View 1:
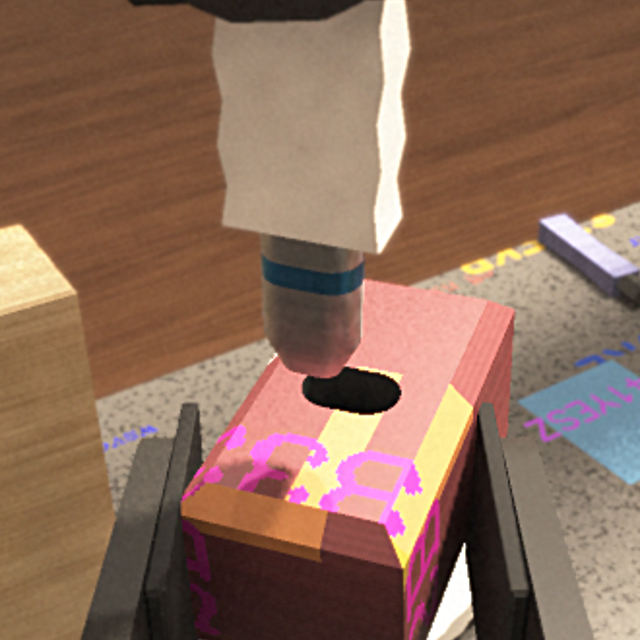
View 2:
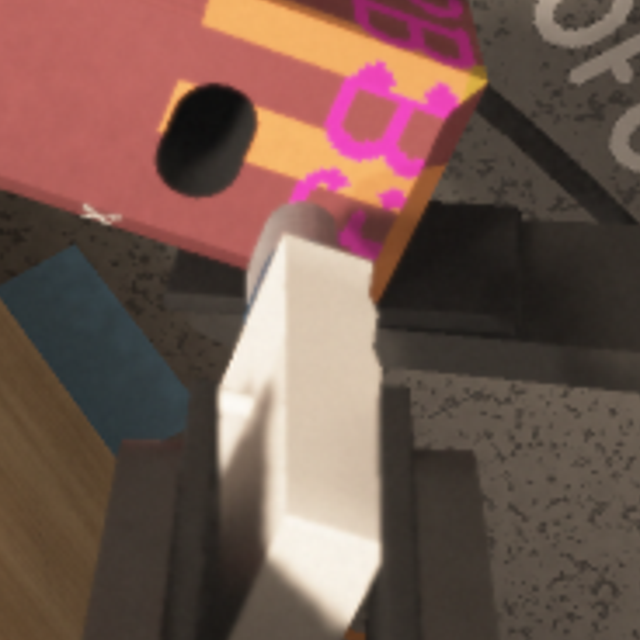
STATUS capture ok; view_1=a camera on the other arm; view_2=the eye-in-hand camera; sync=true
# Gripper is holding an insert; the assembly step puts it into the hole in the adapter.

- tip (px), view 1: [312, 364]
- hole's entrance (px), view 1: [351, 389]
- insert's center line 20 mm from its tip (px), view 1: [312, 156]
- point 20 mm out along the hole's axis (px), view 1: [341, 208]
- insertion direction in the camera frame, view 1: [0.05, 0.76, 0.65]
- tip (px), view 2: [292, 233]
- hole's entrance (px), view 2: [206, 141]
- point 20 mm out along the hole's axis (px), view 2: [205, 281]
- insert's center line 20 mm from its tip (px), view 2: [293, 373]
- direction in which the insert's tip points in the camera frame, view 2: [-0.01, -0.51, 0.86]
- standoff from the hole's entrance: 8.2 mm
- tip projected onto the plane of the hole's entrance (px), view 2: [289, 179]
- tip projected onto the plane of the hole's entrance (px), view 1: [318, 434]
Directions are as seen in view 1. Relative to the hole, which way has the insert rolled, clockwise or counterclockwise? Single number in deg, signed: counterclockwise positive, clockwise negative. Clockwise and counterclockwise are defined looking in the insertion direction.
2
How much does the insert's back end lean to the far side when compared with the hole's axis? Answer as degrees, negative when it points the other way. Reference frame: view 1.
1
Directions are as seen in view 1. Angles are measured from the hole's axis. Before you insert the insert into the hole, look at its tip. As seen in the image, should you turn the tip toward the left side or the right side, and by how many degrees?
The right side, 3 degrees
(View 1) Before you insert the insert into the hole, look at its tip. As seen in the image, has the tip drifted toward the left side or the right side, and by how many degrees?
The left side, 3 degrees
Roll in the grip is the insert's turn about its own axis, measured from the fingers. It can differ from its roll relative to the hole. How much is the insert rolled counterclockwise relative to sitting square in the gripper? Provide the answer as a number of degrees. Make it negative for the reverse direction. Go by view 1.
-19
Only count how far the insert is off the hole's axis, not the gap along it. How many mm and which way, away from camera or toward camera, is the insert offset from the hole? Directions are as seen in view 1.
6.1 mm toward the camera.
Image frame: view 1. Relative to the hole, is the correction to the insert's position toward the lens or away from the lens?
Away from the lens
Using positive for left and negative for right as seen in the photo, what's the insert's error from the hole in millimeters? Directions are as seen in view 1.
+3.4 mm
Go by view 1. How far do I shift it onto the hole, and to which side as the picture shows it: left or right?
3.4 mm to the right
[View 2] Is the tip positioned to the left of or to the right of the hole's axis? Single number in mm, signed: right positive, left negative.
6.1
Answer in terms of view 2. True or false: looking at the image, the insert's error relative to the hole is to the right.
True
